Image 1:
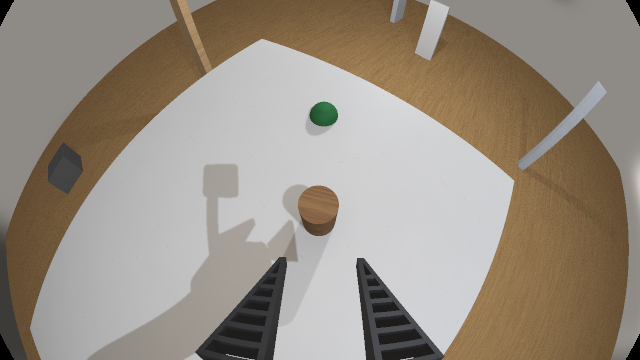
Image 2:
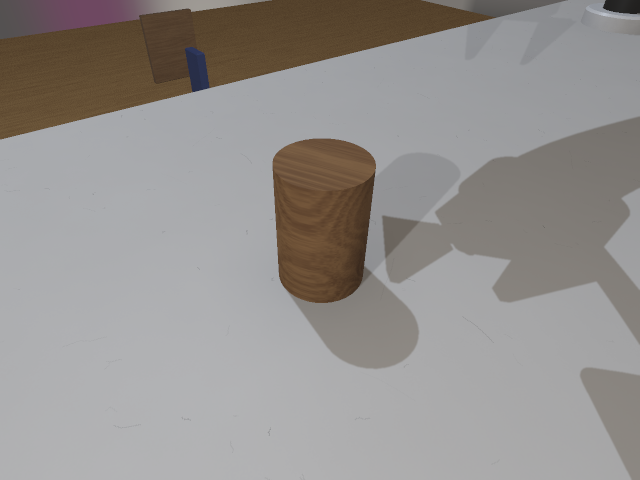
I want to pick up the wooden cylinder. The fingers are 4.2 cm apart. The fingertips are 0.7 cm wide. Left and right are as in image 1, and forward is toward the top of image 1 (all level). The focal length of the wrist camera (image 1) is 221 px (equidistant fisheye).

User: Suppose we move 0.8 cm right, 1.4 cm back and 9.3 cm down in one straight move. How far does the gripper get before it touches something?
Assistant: All the way

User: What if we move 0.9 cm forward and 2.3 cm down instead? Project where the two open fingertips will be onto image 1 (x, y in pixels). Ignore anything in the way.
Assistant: (292, 251) and (351, 252)

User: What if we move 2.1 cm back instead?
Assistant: (285, 295) and (357, 296)

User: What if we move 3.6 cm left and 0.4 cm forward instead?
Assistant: (231, 251) and (296, 256)

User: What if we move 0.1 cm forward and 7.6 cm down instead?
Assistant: (298, 266) and (344, 267)

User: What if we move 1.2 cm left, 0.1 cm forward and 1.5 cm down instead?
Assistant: (273, 261) and (335, 263)

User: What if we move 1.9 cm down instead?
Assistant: (290, 263) and (352, 264)

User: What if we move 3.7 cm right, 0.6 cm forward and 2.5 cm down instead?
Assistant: (344, 255) and (400, 253)

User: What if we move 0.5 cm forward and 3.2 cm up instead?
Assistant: (276, 244) and (366, 245)
